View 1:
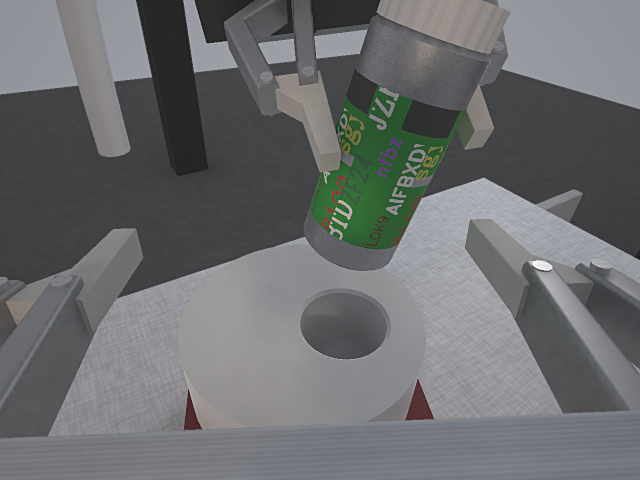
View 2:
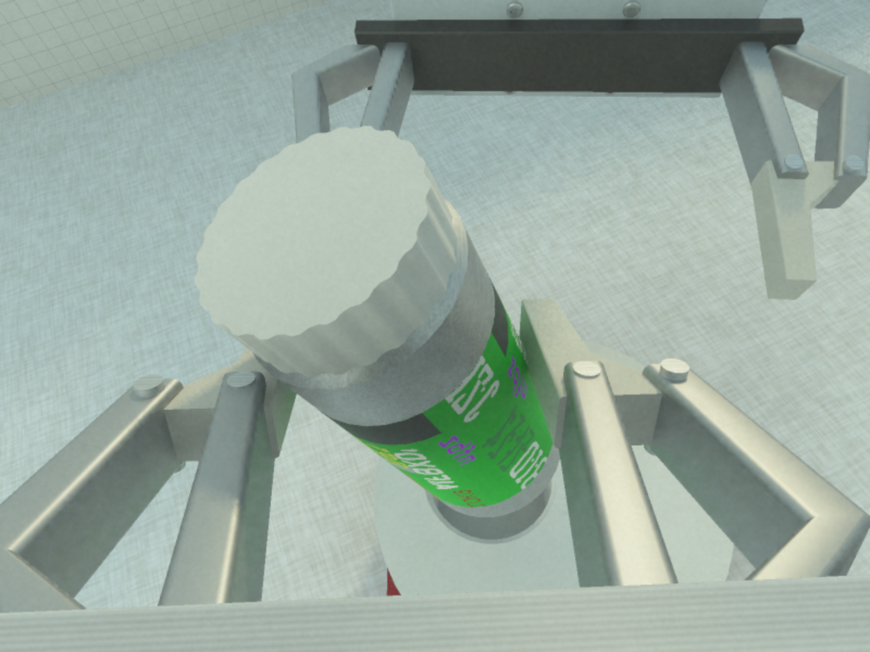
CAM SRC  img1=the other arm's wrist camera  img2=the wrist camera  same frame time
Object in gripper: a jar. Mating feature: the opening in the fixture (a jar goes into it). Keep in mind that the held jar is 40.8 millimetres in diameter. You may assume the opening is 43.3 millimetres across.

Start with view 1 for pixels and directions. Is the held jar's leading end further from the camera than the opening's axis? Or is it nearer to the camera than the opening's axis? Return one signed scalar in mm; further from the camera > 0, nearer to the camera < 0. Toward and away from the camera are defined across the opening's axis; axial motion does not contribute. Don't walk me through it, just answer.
5.0
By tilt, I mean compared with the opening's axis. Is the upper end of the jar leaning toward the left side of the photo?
No
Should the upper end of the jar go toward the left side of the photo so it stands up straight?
Yes
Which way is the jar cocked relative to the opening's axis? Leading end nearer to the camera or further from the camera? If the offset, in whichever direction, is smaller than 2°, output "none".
nearer
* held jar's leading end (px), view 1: (346, 243)
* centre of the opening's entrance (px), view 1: (343, 320)
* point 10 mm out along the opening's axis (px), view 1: (344, 306)
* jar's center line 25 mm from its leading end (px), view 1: (366, 194)
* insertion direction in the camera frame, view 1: [-0.03, 0.80, 0.60]
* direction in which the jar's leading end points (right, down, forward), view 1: [-0.28, 0.79, 0.55]
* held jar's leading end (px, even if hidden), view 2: (490, 444)
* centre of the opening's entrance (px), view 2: (489, 474)
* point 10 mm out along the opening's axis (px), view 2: (489, 465)
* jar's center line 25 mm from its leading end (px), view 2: (462, 411)
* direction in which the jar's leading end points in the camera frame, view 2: [0.35, 0.49, 0.80]
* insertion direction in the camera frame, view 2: [0.09, 0.52, 0.85]
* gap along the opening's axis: 44.5 mm
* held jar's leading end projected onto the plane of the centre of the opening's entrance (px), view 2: (492, 489)
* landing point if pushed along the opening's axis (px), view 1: (340, 313)
